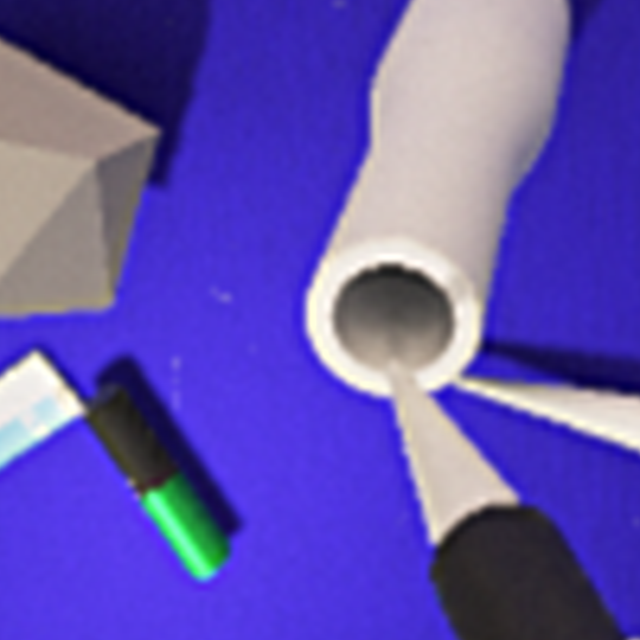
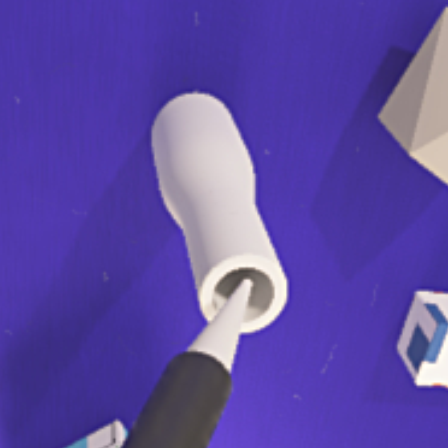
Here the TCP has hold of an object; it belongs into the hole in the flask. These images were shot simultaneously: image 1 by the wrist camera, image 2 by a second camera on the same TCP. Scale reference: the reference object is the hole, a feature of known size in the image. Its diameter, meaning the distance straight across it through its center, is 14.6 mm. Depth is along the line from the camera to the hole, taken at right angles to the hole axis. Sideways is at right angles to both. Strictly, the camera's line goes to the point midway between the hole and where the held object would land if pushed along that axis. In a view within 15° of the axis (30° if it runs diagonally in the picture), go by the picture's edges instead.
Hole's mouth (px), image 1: [393, 320]
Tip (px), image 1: [394, 369]
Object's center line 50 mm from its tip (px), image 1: [520, 603]
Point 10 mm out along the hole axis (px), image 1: [380, 361]
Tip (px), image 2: [246, 283]
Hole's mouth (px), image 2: [243, 295]
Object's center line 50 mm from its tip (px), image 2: [187, 401]
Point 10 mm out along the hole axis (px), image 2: [250, 316]
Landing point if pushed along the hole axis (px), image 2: [244, 277]
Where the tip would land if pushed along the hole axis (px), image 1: [398, 356]

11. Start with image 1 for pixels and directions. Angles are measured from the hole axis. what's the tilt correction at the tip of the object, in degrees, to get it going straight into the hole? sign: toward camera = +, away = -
+8°

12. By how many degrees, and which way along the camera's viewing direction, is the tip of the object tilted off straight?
8° away from the camera

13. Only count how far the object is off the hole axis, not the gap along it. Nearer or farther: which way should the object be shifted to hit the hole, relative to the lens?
Nearer

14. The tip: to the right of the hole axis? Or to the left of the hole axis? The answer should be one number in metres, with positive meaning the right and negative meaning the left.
+0.0017

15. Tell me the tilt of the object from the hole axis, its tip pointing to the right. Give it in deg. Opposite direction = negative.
-19

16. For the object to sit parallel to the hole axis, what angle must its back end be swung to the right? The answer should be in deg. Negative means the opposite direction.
-19

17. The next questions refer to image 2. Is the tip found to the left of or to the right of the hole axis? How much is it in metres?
Right, 0.0016 m
